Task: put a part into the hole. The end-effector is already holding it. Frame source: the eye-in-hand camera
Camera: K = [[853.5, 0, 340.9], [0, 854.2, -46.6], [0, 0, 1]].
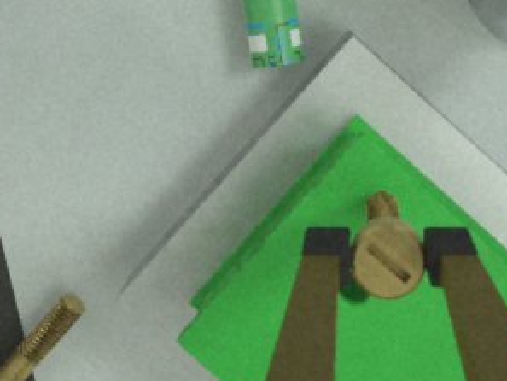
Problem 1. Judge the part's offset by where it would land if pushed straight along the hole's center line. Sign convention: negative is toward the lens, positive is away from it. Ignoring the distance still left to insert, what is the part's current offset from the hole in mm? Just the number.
-18.4
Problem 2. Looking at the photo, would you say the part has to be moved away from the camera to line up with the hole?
Yes
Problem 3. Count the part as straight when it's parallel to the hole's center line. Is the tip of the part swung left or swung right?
It's swung right.
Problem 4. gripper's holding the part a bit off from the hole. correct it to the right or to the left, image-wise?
to the left
